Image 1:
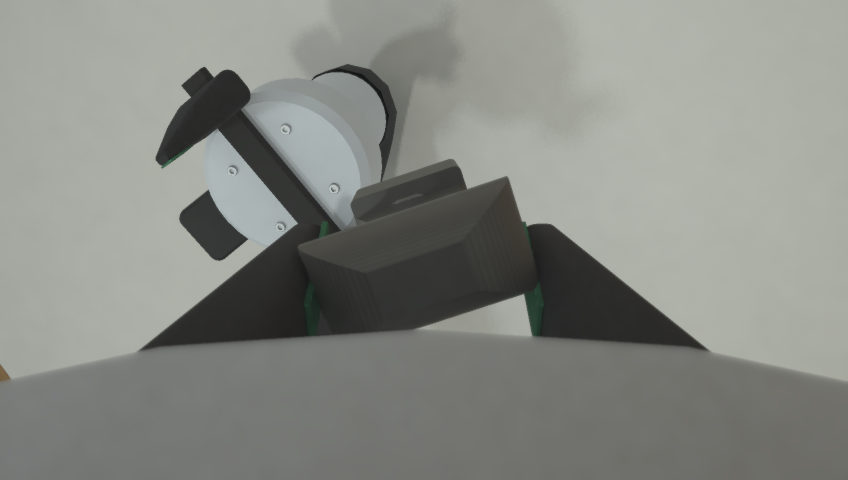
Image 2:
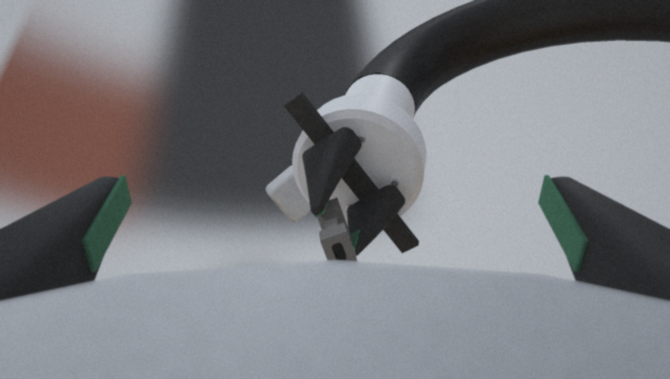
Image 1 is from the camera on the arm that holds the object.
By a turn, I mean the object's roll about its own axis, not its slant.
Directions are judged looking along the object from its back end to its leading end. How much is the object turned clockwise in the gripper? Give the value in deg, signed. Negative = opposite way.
-18.4
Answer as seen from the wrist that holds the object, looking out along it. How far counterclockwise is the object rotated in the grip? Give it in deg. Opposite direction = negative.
18.4
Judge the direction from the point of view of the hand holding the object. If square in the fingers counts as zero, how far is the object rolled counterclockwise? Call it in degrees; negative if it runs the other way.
18.4
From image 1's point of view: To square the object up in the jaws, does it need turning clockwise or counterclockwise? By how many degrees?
Clockwise, 18.4 degrees
